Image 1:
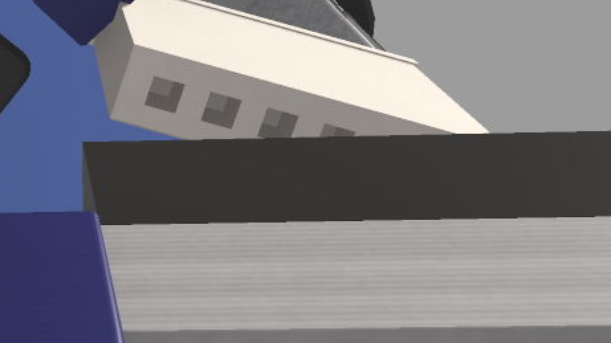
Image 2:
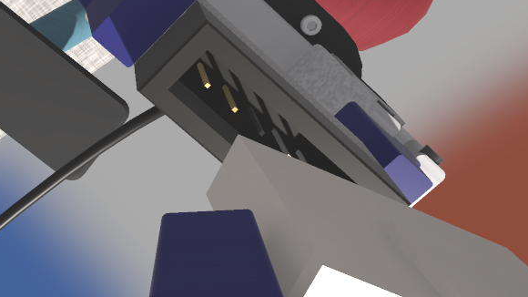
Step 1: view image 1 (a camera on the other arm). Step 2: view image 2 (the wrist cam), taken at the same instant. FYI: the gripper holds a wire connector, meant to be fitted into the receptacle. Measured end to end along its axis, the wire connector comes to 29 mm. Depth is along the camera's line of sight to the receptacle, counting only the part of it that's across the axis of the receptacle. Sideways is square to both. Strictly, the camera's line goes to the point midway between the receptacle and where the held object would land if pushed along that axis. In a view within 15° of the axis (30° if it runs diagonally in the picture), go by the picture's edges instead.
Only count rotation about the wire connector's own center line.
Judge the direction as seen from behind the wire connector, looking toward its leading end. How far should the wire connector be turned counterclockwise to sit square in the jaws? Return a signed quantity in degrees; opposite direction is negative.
29

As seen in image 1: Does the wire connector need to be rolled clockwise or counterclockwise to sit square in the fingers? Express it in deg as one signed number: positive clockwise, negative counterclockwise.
29
